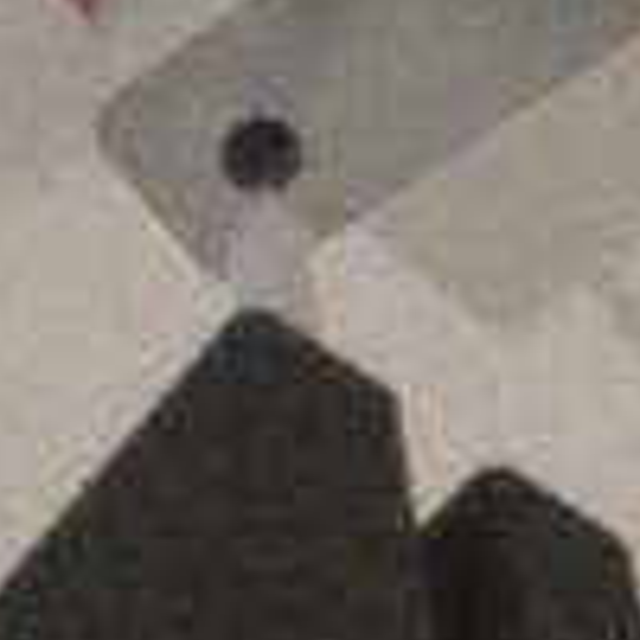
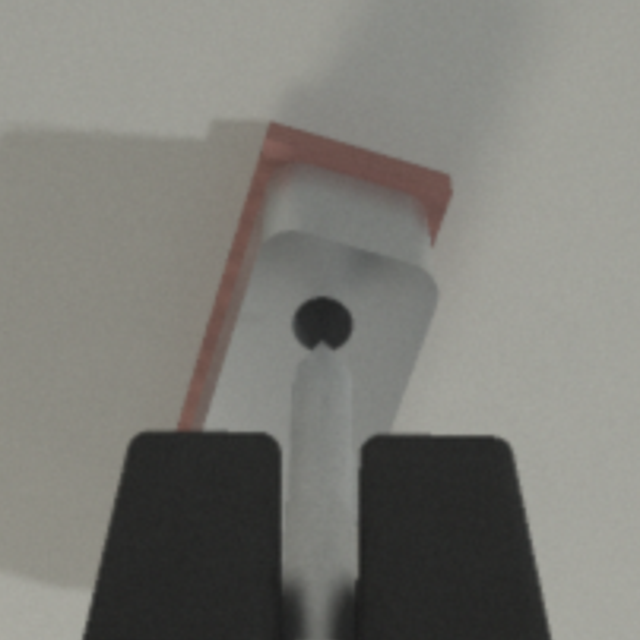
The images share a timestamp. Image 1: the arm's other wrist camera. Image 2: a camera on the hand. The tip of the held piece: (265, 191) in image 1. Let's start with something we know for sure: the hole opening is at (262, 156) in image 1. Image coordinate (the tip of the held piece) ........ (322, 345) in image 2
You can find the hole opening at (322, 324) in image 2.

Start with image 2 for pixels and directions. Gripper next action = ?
It's lined up and straight, so slide it straight in.
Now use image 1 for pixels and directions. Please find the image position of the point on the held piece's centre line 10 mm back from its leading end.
(271, 267)
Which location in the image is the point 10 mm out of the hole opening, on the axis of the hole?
(268, 228)
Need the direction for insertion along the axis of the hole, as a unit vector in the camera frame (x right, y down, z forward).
[-0.02, -0.62, 0.79]
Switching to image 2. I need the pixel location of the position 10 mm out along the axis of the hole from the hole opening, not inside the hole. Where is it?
(321, 366)
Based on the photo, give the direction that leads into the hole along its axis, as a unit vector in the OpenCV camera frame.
[-0.02, -0.54, 0.84]
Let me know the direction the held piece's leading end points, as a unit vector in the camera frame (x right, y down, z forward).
[-0.02, -0.54, 0.84]
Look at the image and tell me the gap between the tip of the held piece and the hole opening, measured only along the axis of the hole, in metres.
0.0051
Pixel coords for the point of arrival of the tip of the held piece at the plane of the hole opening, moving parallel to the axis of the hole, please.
(322, 324)
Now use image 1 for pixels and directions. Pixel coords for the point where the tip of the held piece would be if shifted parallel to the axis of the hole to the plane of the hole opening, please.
(262, 156)
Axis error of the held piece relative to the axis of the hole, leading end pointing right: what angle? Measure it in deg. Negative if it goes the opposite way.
0
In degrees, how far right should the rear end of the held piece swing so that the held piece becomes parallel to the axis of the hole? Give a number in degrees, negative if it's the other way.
0
